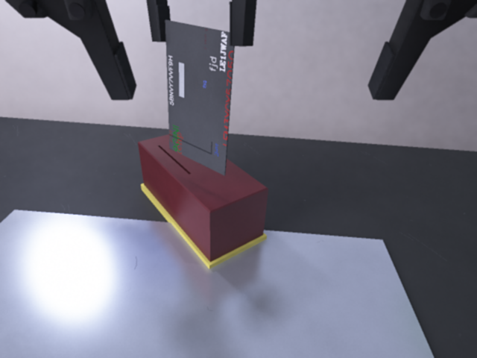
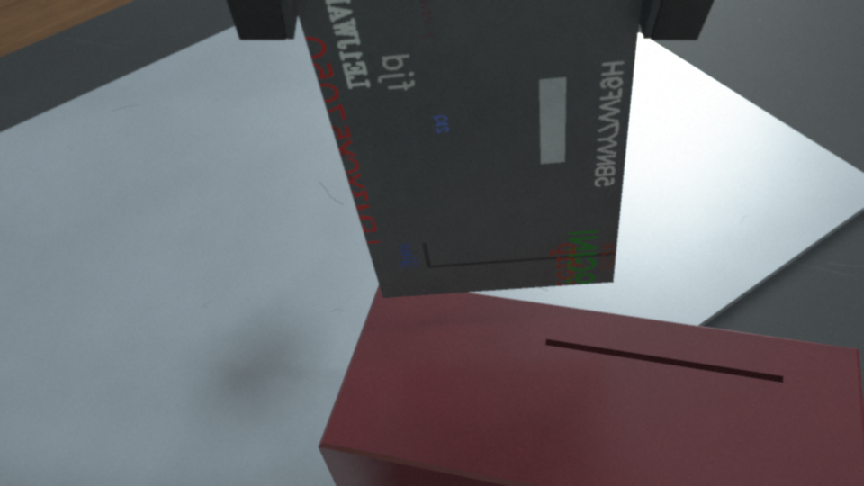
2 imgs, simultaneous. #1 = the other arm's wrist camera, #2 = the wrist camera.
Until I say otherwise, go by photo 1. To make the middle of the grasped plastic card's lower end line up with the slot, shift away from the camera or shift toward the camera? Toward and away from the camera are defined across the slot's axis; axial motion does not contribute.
Away
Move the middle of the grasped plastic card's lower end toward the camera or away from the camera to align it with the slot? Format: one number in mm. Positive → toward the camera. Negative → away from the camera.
-36
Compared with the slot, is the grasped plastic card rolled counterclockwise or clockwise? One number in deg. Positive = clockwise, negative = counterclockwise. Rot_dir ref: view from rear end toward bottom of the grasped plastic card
-15
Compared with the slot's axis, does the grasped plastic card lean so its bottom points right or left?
Left
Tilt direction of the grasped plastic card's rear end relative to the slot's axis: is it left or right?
Right
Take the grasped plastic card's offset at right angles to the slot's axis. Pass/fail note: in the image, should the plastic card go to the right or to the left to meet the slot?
To the left
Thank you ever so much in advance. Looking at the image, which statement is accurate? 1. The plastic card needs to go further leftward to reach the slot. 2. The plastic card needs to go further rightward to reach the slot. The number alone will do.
1
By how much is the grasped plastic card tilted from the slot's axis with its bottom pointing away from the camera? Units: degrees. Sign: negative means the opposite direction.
-1
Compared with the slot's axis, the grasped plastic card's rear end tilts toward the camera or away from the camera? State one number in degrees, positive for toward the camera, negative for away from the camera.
-1
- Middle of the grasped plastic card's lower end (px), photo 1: (195, 161)
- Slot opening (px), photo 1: (173, 158)
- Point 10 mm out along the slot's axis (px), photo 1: (172, 147)
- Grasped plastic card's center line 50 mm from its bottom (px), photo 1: (196, 90)
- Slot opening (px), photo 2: (660, 360)
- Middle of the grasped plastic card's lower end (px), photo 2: (496, 289)
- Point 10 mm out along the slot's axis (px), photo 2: (665, 336)
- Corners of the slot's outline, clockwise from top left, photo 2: (548, 339), (781, 375), (781, 382), (547, 345)
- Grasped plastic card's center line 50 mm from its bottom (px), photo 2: (481, 139)
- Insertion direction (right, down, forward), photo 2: [0.11, 0.64, 0.76]
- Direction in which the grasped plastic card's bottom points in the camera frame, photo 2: [0.12, 0.60, 0.79]
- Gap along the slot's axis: 17 mm
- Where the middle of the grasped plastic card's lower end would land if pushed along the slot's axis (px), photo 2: (499, 330)
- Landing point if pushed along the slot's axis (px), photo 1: (196, 181)
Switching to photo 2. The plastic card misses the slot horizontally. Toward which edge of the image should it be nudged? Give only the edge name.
right
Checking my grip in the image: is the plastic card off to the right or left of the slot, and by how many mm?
Left, 39 mm
